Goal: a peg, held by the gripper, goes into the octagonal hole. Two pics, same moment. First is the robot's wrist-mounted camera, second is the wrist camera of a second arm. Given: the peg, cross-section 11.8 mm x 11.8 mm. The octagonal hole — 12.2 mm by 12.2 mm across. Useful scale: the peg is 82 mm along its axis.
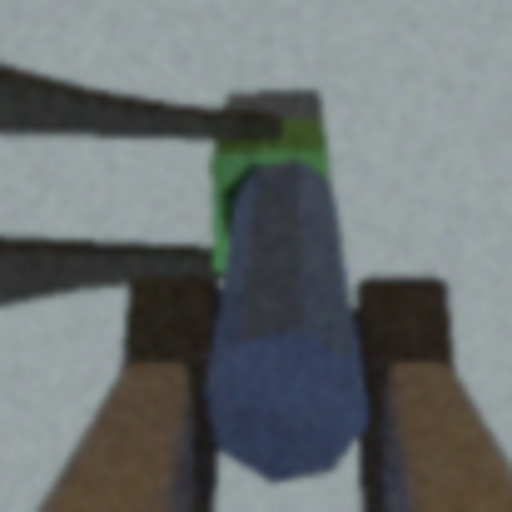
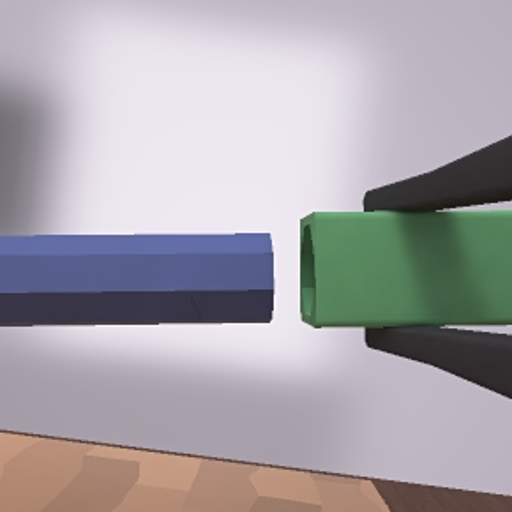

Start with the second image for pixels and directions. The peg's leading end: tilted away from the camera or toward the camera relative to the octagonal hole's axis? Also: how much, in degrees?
0°
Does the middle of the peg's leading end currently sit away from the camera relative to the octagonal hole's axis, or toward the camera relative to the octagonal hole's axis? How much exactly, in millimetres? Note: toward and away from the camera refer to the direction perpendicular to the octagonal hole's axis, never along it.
Away, 2 mm
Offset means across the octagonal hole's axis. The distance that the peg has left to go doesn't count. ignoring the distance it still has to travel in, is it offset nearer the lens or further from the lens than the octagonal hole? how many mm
further from the lens, 2 mm
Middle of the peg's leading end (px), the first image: (287, 209)
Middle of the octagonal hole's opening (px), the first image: (271, 211)
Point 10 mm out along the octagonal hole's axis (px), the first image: (270, 227)
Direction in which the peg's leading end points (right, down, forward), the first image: [0.00, -0.24, 0.97]
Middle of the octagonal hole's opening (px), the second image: (307, 270)
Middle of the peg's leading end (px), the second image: (270, 278)
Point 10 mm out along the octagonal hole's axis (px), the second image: (233, 270)
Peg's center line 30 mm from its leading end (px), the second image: (52, 281)
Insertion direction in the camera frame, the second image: [1.00, -0.01, 0.04]
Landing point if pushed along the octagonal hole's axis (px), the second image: (305, 278)
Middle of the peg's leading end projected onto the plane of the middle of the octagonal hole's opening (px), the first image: (287, 202)
